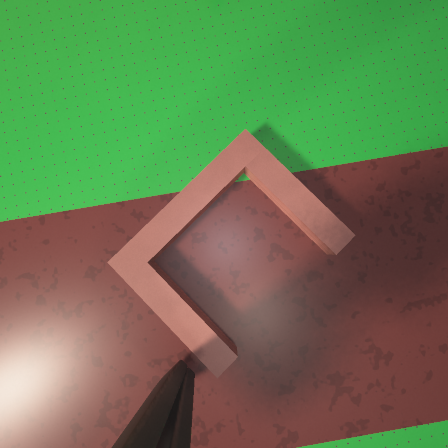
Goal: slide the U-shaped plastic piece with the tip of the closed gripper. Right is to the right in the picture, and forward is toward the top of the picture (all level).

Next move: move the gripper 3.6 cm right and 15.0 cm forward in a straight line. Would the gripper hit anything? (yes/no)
yes
